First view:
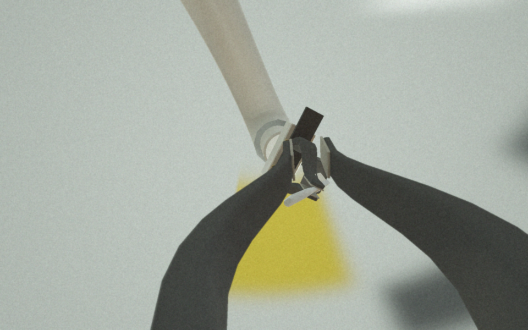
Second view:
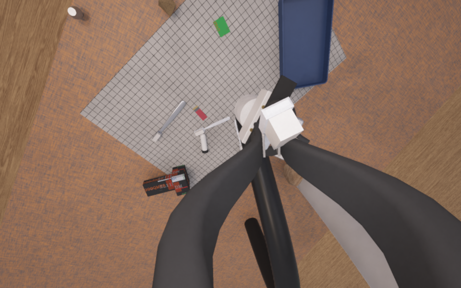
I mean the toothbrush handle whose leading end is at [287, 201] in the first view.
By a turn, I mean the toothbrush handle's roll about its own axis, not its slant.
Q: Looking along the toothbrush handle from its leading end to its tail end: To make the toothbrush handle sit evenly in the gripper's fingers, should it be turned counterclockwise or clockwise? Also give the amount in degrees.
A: 22° counterclockwise
